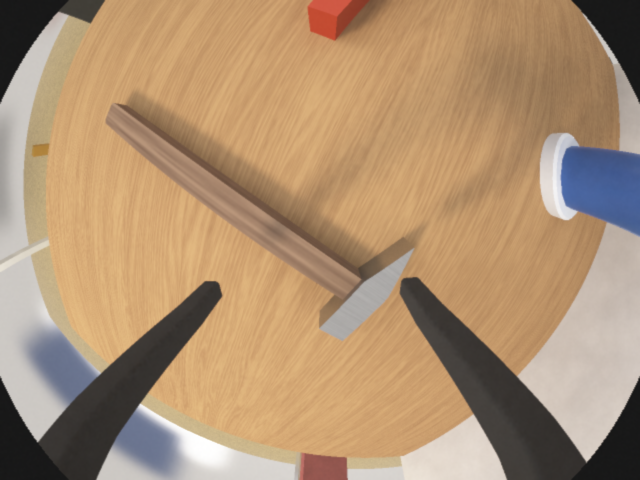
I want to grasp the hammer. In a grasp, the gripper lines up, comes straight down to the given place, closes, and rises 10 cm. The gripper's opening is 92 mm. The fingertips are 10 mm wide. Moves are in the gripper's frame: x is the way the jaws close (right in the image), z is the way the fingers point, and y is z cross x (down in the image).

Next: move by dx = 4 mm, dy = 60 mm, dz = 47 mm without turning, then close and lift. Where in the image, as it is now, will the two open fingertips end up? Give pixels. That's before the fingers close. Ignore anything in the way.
[265, 321] and [377, 319]

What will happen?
It slips out as the fingers close.

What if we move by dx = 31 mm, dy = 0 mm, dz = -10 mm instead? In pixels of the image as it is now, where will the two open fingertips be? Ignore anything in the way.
[272, 303] and [461, 291]

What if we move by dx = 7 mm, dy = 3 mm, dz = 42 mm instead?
[255, 262] and [390, 258]

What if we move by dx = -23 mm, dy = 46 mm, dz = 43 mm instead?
[230, 310] and [345, 311]
